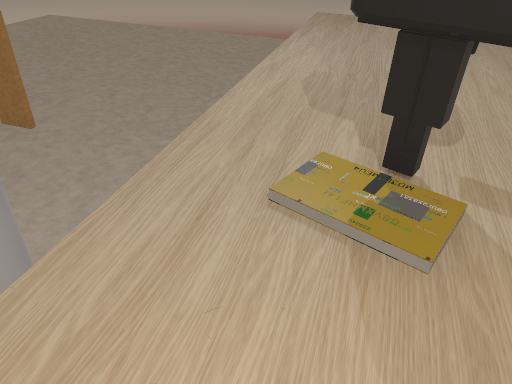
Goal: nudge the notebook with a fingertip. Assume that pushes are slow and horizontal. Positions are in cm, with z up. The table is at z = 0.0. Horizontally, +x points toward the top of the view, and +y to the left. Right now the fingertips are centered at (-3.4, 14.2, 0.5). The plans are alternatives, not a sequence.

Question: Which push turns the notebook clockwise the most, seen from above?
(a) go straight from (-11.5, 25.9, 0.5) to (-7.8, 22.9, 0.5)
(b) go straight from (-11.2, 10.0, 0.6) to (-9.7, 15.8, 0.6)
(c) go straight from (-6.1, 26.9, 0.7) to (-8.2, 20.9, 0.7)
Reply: (a)

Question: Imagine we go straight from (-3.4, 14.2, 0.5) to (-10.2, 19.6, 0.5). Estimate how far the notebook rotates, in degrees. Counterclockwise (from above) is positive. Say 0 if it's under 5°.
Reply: 0

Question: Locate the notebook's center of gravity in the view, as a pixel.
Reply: (365, 201)

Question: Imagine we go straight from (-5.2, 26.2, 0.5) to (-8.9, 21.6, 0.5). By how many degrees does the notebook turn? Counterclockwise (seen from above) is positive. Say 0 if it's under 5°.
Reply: 6

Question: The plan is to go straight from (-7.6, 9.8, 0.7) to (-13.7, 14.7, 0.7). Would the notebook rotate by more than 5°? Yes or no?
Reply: Yes

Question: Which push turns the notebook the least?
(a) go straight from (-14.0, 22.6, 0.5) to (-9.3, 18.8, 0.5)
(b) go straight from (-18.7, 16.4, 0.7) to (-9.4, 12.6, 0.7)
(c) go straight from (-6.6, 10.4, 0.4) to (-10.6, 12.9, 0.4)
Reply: (a)

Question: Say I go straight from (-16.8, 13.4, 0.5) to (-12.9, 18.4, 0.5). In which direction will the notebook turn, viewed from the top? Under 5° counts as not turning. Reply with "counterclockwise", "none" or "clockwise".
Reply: clockwise

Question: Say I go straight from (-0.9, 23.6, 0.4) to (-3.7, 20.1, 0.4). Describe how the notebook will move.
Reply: It slides, and turns clockwise by about 10° (seen from above).

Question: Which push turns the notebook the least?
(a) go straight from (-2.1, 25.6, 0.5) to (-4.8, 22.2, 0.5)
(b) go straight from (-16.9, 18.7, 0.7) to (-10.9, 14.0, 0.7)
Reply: (a)
